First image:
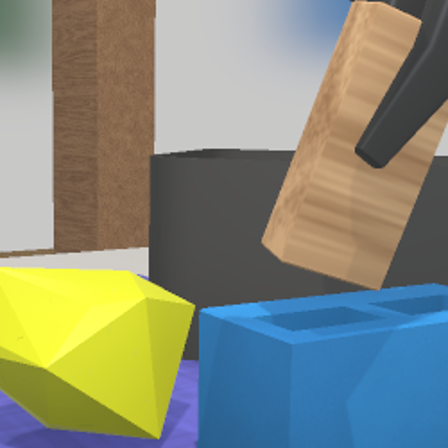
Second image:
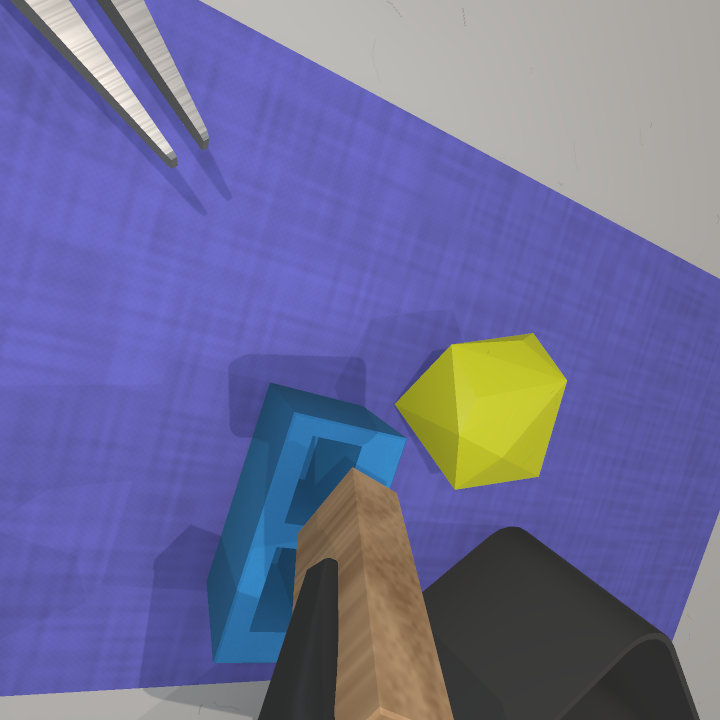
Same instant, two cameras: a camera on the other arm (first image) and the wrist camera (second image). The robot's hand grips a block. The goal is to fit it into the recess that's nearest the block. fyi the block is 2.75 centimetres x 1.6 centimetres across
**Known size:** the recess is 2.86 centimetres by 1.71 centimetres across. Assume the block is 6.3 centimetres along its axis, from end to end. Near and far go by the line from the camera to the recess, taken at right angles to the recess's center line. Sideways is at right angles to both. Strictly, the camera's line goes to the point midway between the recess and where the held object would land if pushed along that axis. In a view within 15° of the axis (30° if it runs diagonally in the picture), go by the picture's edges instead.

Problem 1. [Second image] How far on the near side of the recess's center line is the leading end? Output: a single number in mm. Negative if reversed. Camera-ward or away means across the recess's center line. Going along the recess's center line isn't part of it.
-5.3

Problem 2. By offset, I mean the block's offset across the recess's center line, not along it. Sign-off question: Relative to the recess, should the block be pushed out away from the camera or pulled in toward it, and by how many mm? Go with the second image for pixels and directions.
In toward the camera, 5.3 mm

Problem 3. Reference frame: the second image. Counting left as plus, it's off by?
-0.9 mm

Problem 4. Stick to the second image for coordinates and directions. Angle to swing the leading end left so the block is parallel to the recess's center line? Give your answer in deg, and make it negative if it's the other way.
19

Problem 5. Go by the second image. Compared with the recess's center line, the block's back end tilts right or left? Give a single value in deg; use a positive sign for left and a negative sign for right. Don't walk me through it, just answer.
19

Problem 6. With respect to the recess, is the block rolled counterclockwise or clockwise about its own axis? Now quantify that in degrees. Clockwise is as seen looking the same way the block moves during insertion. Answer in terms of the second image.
Clockwise, 15 degrees

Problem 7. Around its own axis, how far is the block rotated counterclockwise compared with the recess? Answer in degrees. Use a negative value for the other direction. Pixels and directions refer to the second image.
-15

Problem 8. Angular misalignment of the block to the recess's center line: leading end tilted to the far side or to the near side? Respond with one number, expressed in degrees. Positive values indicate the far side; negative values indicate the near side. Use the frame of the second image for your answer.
0
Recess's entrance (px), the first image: (320, 317)
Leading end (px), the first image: (319, 268)
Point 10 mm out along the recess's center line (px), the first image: (321, 277)
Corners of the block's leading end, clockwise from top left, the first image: (262, 245), (352, 273), (375, 291), (281, 262)
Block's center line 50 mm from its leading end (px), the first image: (394, 76)
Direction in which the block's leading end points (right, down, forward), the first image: [-0.36, 0.92, 0.14]
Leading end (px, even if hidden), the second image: (346, 512)
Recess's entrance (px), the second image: (323, 484)
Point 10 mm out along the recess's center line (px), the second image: (333, 498)
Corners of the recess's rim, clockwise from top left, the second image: (312, 435), (362, 446), (334, 529), (284, 523)
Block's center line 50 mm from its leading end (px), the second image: (360, 689)
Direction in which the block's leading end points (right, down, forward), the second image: [-0.08, -0.35, 0.93]
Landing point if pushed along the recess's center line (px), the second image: (334, 494)
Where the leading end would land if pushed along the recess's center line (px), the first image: (317, 313)

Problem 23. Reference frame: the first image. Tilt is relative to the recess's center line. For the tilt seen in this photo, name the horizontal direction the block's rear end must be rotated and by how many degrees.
Left, 19°

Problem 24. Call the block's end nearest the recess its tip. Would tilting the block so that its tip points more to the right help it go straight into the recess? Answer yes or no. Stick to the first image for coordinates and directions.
yes

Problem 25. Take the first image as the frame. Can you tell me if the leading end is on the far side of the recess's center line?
Yes

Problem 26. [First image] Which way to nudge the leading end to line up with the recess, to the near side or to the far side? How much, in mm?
Near side, 5.4 mm
